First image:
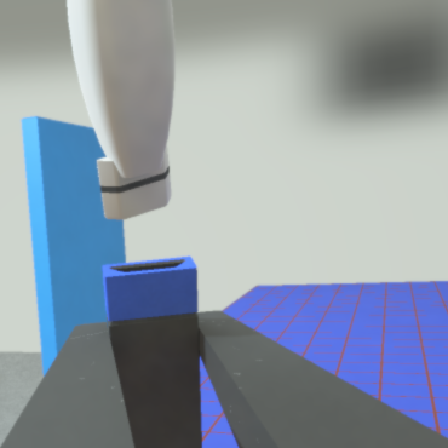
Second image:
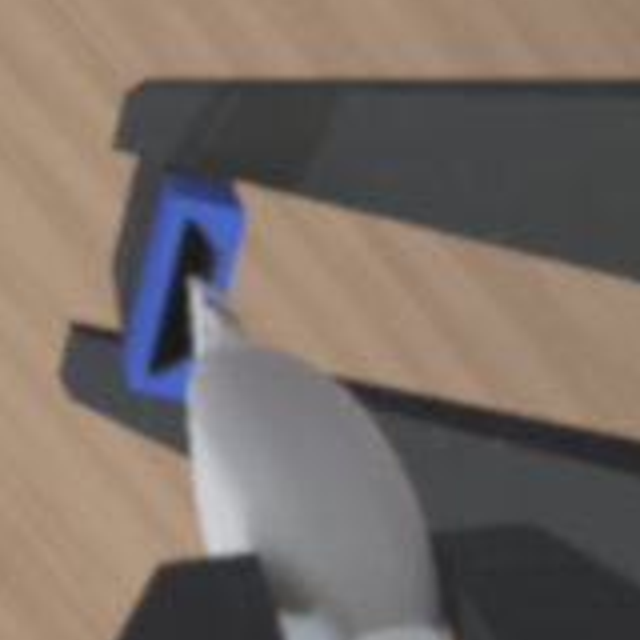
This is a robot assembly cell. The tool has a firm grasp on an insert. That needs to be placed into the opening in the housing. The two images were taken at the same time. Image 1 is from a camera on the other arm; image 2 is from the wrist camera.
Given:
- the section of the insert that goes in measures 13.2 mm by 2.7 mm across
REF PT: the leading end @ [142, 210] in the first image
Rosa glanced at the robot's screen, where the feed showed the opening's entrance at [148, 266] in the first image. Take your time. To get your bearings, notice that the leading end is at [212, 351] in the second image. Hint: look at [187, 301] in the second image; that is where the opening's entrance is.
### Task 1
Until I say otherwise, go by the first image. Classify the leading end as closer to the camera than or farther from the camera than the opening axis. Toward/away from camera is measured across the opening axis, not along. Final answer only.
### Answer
Closer
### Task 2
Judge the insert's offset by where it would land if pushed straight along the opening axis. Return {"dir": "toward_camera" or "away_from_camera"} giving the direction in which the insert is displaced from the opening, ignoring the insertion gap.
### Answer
{"dir": "toward_camera"}
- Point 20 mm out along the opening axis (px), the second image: [204, 370]
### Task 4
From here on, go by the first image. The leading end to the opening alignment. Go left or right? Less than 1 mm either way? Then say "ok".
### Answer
ok
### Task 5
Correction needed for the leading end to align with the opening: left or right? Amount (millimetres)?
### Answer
Right, 0.6 mm
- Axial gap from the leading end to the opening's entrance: 11.2 mm
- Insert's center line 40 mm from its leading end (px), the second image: [341, 585]
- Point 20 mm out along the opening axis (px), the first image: [142, 158]
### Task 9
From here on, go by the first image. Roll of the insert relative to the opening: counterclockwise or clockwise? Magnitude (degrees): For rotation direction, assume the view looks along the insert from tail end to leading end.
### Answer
Counterclockwise, 19.2°
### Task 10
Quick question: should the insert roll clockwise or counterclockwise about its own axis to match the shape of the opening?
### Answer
Clockwise
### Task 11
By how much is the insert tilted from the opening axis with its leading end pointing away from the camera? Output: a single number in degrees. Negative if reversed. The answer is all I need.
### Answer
8.7
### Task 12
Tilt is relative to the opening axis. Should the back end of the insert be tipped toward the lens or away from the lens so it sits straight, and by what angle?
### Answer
Away from the lens, 8.7°
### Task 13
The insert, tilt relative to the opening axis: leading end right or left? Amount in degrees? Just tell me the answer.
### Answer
Right, 2.6°
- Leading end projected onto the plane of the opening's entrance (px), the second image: [202, 313]
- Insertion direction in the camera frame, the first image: [0.09, 0.92, 0.38]
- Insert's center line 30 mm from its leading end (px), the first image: [121, 32]
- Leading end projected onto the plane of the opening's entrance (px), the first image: [145, 269]
